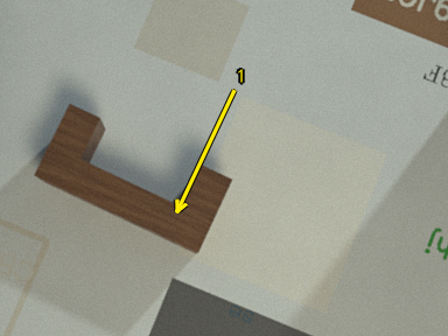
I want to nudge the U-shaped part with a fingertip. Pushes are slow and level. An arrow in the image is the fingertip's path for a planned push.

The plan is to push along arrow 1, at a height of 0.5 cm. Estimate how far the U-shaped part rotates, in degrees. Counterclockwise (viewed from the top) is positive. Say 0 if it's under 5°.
-27
